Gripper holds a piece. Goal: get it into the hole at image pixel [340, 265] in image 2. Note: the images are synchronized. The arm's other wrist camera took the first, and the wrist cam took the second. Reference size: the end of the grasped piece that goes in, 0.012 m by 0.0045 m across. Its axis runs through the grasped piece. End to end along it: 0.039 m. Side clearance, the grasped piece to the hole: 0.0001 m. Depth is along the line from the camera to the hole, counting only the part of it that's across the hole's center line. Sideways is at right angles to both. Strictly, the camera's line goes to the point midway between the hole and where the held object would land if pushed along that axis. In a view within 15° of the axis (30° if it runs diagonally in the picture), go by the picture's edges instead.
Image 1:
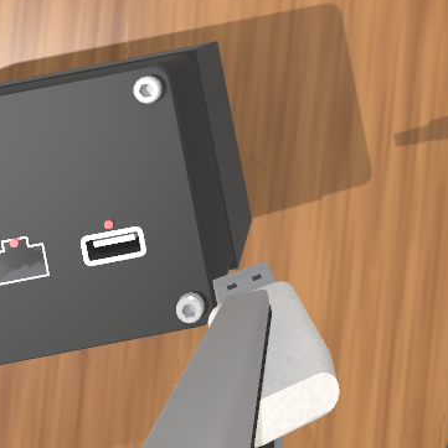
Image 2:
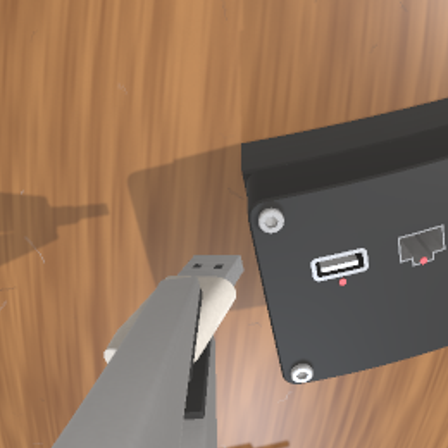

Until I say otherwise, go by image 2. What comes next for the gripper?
Swing the piece's rear end 19° right, pivoting on its tip. Move the piece 29.1 mm right and 9.7 mm away from the camera. Then push it straight in.
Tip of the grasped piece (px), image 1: (241, 279)
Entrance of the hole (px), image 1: (113, 246)
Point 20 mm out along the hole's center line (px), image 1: (70, 298)
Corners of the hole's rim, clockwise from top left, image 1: (85, 241), (137, 230), (141, 251), (89, 261)
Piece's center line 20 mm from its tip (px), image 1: (261, 331)
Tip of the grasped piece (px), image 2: (218, 262)
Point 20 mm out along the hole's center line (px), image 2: (356, 306)
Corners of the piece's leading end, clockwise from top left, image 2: (194, 254), (240, 254), (244, 270), (198, 269)
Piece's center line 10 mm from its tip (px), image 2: (203, 284)
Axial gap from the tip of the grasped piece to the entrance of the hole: 5.5 mm
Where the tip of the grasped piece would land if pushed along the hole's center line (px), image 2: (219, 252)
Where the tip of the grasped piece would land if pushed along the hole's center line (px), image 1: (245, 266)
